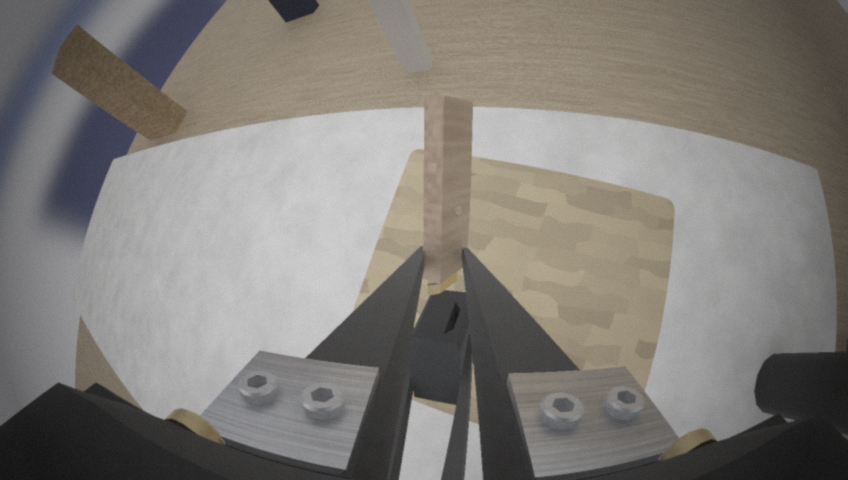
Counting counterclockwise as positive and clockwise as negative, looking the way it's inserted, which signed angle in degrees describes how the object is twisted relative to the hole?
-17°
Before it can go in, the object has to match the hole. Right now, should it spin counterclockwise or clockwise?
counterclockwise
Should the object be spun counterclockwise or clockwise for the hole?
Counterclockwise
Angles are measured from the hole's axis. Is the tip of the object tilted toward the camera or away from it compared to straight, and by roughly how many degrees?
Toward the camera, 7°
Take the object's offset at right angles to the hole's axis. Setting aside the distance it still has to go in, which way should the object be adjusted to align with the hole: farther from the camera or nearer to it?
Farther
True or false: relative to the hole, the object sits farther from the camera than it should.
False
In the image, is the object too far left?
Yes
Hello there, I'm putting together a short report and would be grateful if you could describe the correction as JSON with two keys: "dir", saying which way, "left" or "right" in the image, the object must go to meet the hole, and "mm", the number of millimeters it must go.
{"dir": "right", "mm": 3.3}
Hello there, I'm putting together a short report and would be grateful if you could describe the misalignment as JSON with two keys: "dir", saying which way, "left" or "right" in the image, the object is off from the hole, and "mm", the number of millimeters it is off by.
{"dir": "left", "mm": 3.3}
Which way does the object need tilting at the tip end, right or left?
Right
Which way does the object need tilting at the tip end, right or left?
Right
